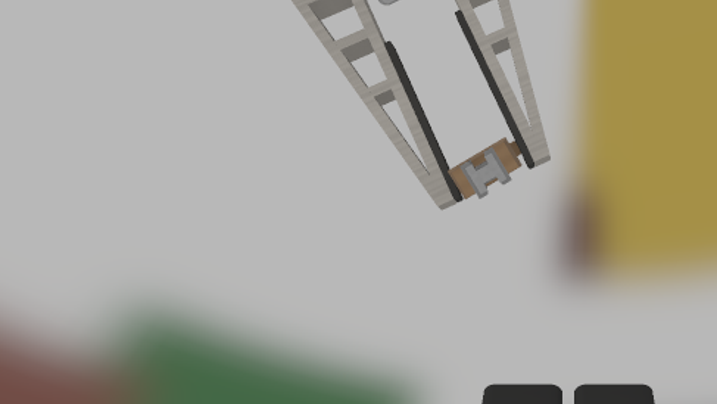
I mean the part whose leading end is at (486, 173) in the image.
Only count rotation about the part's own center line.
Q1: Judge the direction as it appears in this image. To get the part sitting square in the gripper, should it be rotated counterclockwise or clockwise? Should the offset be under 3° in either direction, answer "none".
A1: Clockwise
